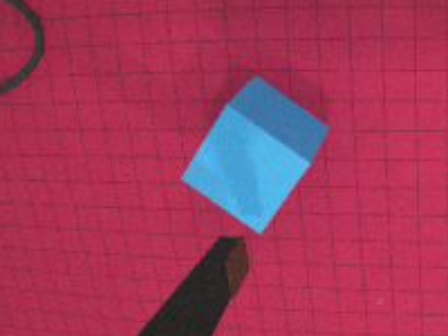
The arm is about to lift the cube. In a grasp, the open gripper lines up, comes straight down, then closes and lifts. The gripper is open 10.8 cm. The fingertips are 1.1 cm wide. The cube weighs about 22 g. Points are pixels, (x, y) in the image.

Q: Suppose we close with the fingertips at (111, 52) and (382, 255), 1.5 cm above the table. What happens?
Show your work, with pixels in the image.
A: Way in: clear.
The fingers overlap it by 1.4 cm from their tips.
Width at the pads: 2.8 cm
Once gripped, the pads press on it head-on.
Weight: about 22 g
Center of mass: (257, 152), 0.3 cm horizontally from the middle of where it's gripped
The pads can hold that.
Answer: It's held firmly, and lifts cleanly.
